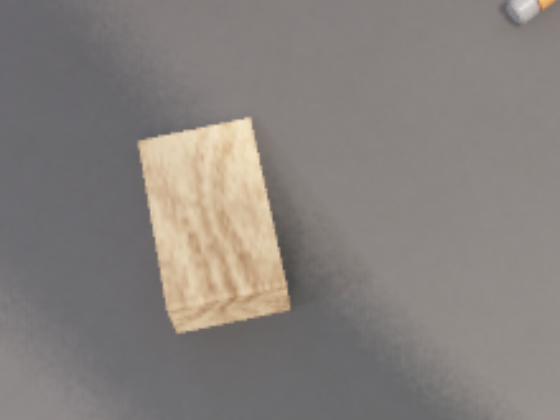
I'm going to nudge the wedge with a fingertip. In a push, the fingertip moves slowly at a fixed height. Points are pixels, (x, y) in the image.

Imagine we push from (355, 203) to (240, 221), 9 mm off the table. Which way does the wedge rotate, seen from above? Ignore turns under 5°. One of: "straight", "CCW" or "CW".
CCW
